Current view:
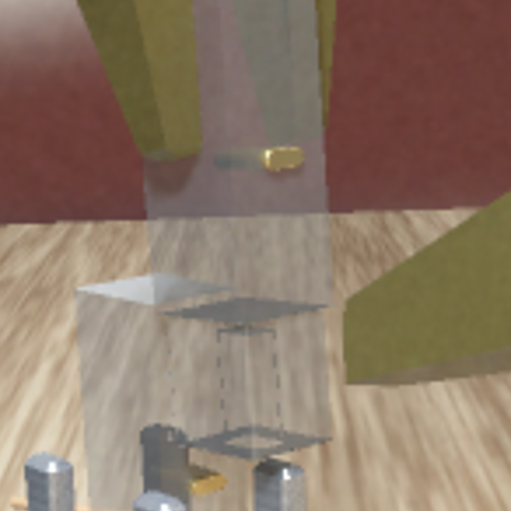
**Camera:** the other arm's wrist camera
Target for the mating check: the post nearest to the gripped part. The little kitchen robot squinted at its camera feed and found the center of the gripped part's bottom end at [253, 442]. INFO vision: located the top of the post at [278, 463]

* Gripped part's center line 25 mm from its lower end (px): [241, 285]
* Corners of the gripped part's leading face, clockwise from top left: [173, 444], [253, 423], [335, 439], [254, 462]
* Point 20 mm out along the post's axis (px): [274, 339]
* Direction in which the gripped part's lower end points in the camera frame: [0.07, 0.96, 0.26]
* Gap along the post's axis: 2.7 mm
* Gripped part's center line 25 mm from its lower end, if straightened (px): [248, 286]
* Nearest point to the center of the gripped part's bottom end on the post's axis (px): [278, 446]
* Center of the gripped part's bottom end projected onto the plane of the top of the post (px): [254, 458]
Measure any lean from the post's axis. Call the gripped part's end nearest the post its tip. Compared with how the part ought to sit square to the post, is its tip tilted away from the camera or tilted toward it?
Toward it
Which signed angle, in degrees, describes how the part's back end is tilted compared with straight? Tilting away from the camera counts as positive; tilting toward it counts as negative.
+3°
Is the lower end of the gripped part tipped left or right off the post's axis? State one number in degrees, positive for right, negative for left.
2
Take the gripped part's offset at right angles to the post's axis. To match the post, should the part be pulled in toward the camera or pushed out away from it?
Pulled in
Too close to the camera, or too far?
Too far.
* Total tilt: 4°
